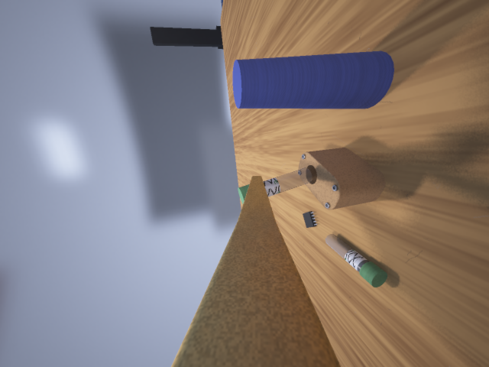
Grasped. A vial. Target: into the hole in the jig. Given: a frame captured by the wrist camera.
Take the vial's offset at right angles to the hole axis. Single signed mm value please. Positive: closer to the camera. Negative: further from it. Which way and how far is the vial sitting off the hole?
6.8

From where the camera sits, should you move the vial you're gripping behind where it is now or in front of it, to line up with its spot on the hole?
Behind

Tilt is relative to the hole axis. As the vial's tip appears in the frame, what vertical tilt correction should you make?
Tip tilted down

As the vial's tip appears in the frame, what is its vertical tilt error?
Tip tilted up
